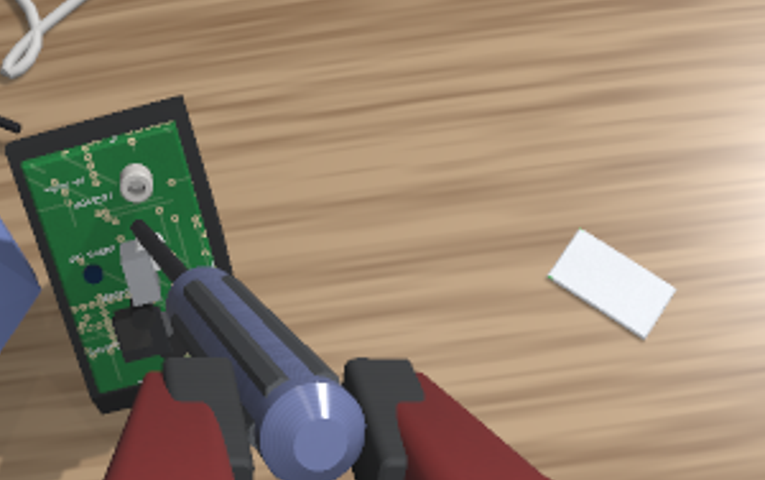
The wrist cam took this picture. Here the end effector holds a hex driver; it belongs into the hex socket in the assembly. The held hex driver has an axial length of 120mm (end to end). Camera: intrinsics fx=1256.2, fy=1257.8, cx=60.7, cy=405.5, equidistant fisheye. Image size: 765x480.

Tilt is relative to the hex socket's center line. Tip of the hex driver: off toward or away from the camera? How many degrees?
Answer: Away, 15°
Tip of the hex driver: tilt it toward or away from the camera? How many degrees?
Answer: Toward, 15°
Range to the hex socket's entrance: 25.4 cm
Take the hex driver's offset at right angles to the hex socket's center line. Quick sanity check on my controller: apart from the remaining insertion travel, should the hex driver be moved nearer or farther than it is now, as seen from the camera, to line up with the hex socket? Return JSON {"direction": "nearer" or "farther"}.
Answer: {"direction": "farther"}
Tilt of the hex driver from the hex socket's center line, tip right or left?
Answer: Left
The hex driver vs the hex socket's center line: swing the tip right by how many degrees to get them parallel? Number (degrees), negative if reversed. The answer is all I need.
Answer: 7
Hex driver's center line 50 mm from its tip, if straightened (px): [150, 370]
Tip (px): [138, 227]
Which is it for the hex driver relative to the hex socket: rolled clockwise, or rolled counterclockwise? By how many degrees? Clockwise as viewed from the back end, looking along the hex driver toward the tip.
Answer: Unclear from this view: somewhere between 33° clockwise and 8° counterclockwise. I'd look again from closer, or from another side.
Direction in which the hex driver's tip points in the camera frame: [-0.08, -0.30, 0.95]
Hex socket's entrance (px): [136, 188]
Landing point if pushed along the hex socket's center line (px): [134, 179]
